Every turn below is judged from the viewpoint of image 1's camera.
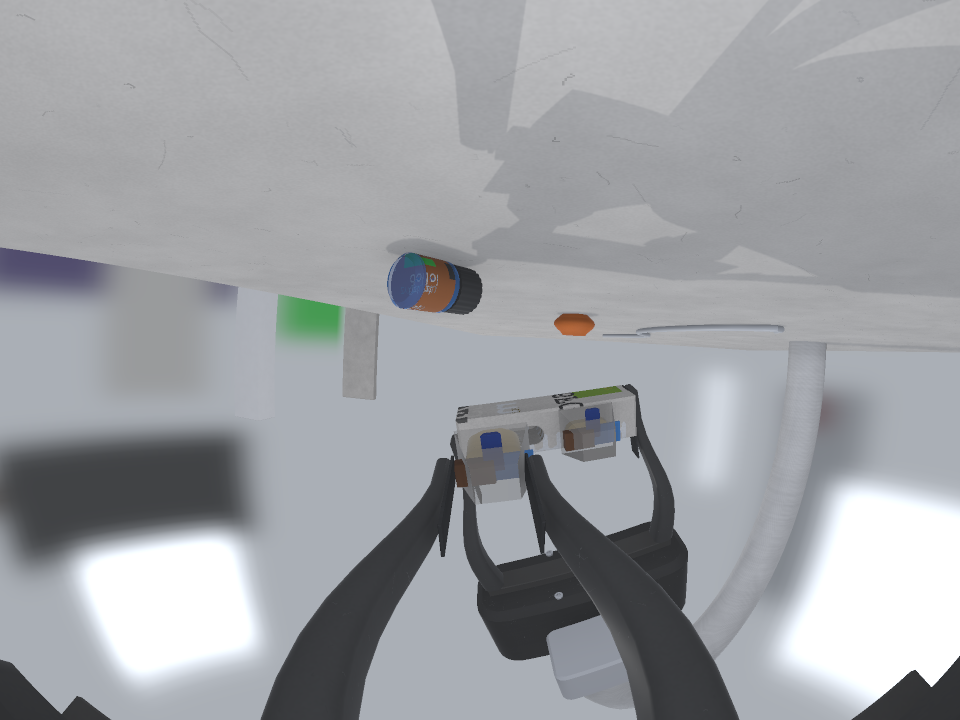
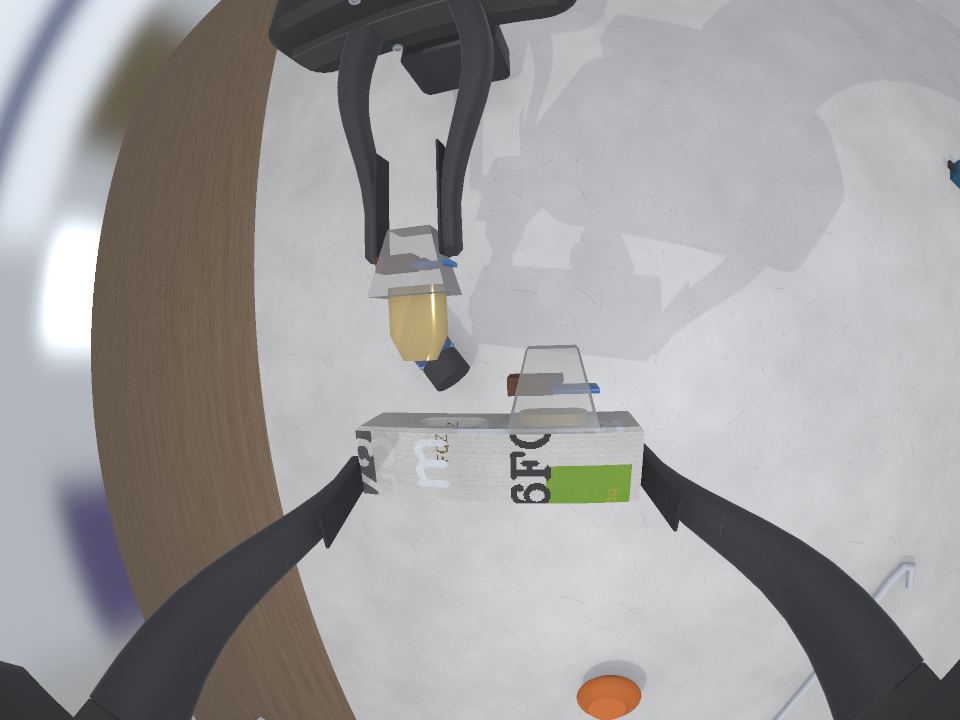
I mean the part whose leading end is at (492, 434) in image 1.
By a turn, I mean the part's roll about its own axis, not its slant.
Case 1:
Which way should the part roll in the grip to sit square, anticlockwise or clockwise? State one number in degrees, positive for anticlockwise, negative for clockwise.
-5

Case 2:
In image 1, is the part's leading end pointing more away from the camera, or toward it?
away
